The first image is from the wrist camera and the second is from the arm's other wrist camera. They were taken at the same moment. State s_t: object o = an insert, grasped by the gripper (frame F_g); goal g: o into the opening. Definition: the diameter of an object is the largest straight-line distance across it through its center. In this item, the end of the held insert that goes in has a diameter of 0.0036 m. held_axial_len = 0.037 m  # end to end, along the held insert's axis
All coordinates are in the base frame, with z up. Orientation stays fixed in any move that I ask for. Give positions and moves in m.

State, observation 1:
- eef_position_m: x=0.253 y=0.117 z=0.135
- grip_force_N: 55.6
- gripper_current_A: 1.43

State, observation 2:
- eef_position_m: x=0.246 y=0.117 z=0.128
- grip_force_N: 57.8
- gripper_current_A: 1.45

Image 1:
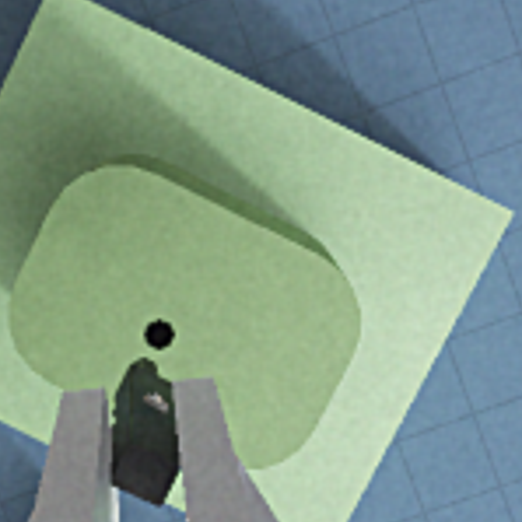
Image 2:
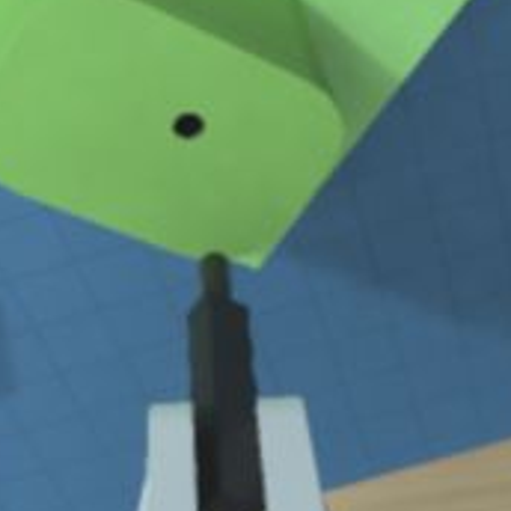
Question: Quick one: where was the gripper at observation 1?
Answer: x=0.253 y=0.117 z=0.135
